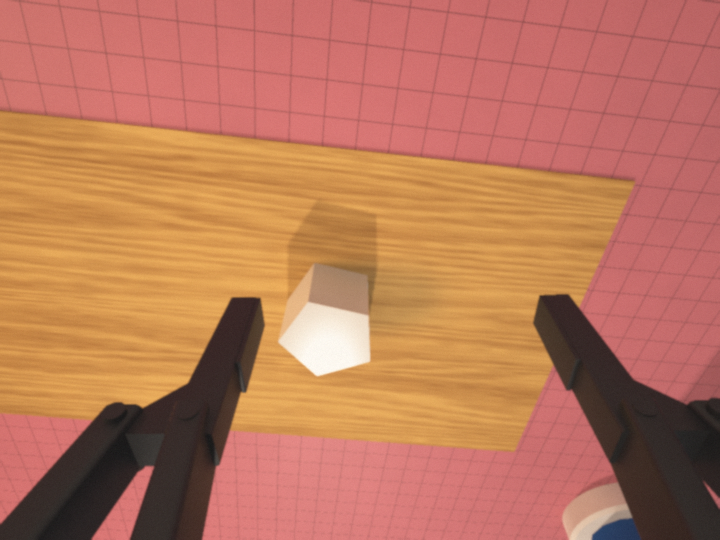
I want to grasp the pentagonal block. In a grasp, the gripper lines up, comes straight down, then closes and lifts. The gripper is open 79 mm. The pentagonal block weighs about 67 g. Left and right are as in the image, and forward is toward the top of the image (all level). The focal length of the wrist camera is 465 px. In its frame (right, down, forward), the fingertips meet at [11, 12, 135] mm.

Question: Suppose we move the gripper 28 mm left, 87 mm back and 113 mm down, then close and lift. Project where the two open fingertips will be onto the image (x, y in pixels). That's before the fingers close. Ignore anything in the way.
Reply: [265, 313] and [398, 312]

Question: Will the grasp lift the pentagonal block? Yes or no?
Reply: Yes
